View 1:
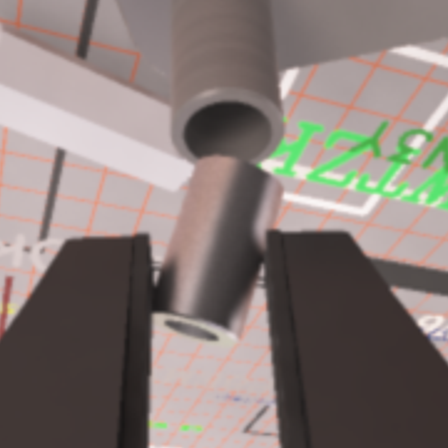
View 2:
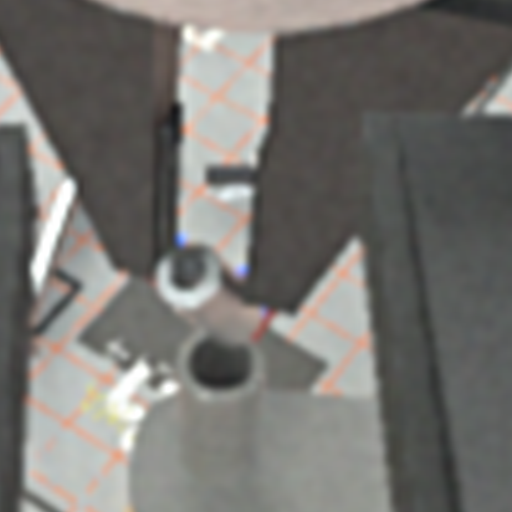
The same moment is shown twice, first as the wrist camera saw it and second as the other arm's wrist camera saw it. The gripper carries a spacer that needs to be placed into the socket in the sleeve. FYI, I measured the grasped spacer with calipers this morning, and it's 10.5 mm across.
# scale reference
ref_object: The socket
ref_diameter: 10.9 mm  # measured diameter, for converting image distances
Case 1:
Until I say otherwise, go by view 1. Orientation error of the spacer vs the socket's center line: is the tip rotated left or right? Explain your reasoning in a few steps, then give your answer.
Tip at (239, 180)
10 mm back along its center line: (213, 262)
If it were straight, that would be at (243, 253)
The difference has a component of 31.2 px left
At about 9.41 px/mm, that's 31.2 / 9.41 = 3.3 mm
Its rear end leans asin(3.3 / 10) = 19° that way, so its tip points right
Final answer: right
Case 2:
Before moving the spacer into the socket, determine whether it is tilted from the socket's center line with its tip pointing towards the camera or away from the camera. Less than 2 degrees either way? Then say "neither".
towards
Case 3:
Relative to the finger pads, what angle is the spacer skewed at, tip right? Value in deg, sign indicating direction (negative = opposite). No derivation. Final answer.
19
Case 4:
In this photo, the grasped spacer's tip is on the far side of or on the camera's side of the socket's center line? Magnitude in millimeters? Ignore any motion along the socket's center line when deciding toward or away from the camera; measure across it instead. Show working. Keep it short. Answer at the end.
View 1: tip at (239, 180), socket at (227, 135)
View 2: tip at (232, 314), socket at (220, 363)
Let g be the gap along the axis, d the offset away from view 1's camera, and s the offset to the right in view 1
s ≈ 1.0 mm
In view 1 it looks 5.0 mm out along the axis: 0.7 g + 0.71 d - 0.01 s = 5.0
In view 2 it looks 7.6 mm out along the axis: 0.52 g - 0.84 d - 0.18 s = 7.6
Solving: g = 10.2 mm, d = -3.0 mm
Final answer: camera's side, 3.0 mm
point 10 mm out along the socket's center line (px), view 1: (231, 198)
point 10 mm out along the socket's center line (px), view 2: (221, 329)
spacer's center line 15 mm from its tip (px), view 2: (195, 280)
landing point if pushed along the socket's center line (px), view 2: (231, 348)
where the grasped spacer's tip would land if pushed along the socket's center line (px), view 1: (235, 115)
